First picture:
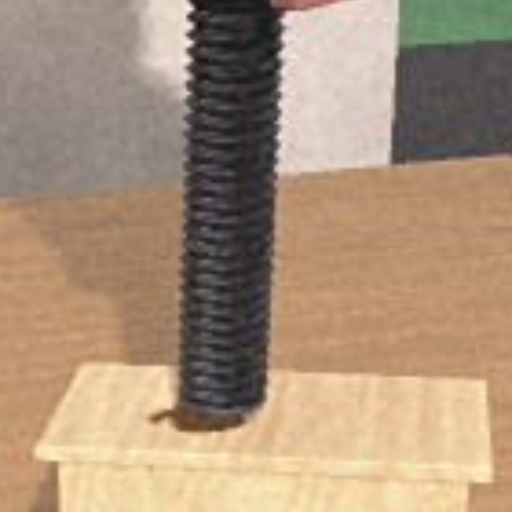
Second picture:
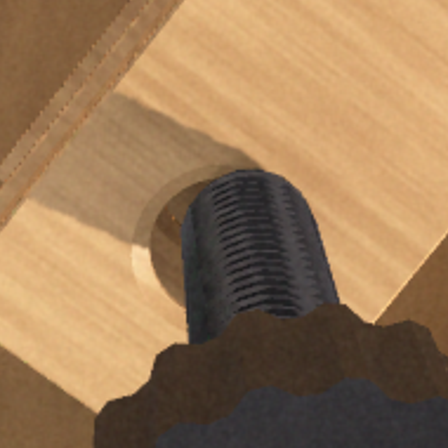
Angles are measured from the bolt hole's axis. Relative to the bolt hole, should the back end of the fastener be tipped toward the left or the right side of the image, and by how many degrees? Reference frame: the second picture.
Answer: Toward the left side, 3 degrees

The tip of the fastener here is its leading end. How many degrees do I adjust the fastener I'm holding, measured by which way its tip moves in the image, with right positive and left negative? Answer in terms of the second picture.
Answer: 3°

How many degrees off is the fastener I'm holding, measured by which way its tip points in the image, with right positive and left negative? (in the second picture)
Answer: -3°

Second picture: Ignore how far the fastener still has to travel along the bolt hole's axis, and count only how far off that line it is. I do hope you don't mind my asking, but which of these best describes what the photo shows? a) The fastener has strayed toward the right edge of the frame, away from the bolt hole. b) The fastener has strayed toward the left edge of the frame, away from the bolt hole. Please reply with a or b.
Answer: a

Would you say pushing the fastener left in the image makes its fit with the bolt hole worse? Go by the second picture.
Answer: No

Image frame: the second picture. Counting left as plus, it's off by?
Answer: -3 mm

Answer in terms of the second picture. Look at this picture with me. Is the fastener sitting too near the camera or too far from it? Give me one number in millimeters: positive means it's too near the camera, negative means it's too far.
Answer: +3 mm

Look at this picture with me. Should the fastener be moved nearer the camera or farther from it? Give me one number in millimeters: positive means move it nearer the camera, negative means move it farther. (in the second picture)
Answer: -3 mm

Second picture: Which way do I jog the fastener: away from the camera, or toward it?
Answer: away
